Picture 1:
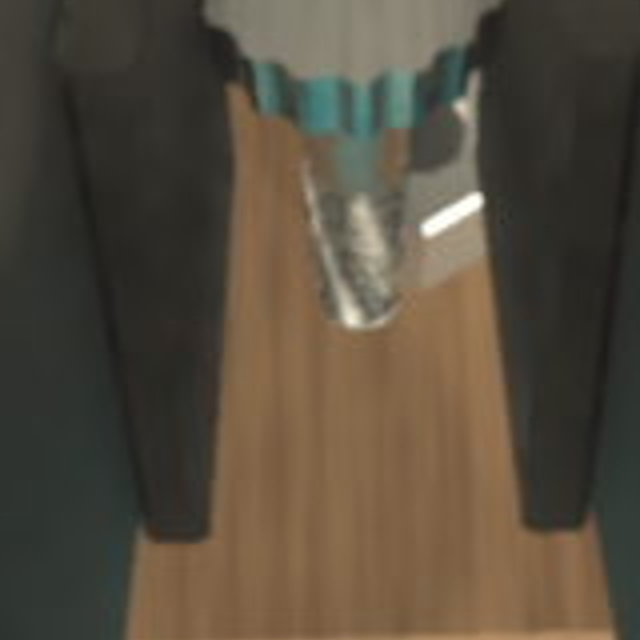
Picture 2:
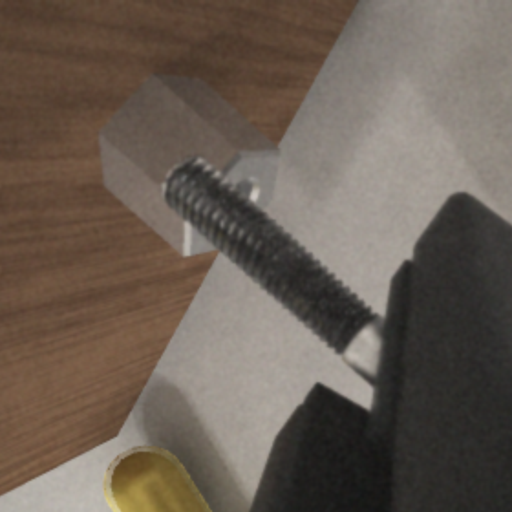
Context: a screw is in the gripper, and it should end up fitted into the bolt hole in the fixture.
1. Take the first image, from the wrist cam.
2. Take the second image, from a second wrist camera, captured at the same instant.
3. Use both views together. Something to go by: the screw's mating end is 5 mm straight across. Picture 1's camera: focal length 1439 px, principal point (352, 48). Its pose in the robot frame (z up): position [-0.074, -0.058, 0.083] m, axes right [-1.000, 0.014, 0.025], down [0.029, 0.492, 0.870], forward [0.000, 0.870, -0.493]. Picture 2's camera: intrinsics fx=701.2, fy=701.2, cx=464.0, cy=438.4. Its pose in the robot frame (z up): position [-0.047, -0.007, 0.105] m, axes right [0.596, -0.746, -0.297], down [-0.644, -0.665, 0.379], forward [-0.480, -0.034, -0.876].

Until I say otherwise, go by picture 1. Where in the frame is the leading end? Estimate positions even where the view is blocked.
(359, 290)
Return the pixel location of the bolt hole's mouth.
(420, 127)
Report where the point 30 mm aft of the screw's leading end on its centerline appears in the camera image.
(352, 33)
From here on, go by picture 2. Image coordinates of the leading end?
(182, 178)
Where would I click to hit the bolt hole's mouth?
(235, 205)
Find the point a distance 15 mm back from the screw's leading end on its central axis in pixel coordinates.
(322, 303)
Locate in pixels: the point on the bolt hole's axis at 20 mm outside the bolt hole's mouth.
(390, 344)
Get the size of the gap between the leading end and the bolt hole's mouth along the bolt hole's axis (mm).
0.2 mm
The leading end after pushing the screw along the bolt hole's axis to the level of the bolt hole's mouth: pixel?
(181, 176)
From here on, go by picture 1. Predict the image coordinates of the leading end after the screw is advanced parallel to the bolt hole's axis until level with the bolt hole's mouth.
(359, 291)
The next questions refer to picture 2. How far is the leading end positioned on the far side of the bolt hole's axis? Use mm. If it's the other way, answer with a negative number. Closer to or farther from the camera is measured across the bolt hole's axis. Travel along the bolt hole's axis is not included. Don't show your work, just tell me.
-11.2
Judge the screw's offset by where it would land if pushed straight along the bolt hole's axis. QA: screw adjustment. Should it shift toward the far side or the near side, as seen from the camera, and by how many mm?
Far side, 11.2 mm
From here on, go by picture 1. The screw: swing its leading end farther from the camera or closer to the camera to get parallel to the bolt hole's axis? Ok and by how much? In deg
0°
